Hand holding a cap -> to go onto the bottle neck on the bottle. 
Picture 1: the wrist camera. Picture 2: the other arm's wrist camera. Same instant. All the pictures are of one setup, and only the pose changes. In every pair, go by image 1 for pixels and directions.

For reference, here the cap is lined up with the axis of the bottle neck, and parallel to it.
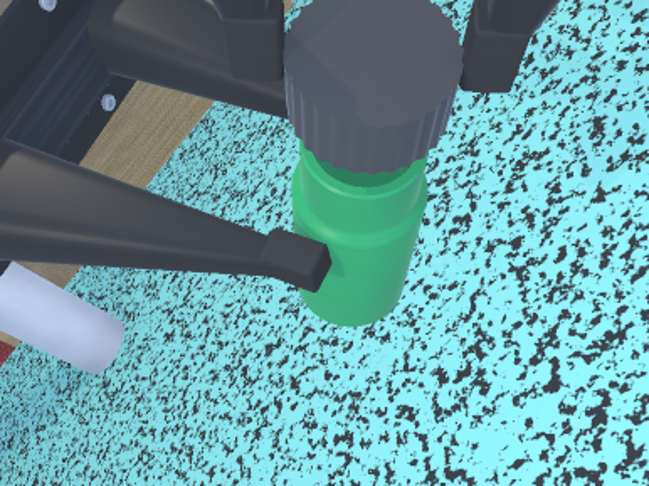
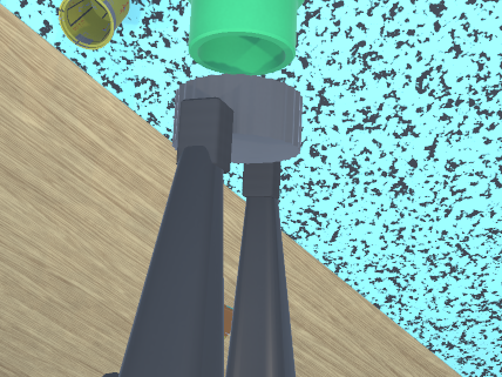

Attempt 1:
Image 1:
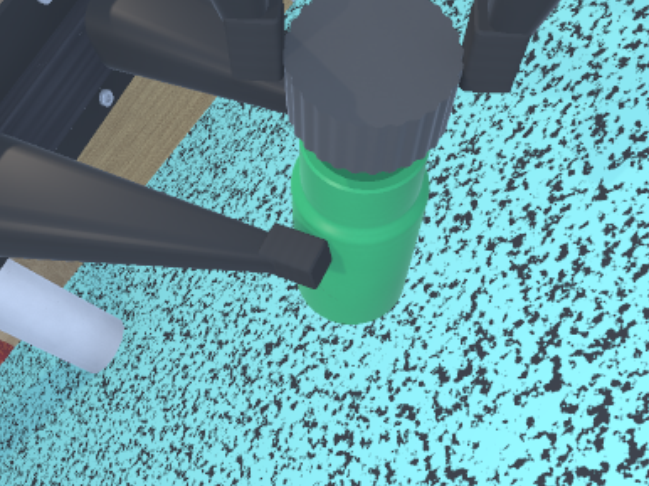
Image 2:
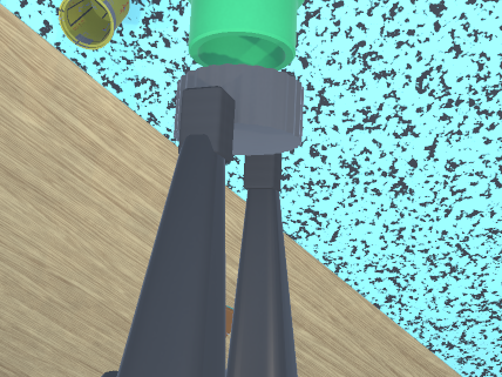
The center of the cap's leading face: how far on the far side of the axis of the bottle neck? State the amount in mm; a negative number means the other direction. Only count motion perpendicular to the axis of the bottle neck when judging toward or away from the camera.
0.2
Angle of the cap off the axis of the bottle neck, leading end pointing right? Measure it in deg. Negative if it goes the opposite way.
0
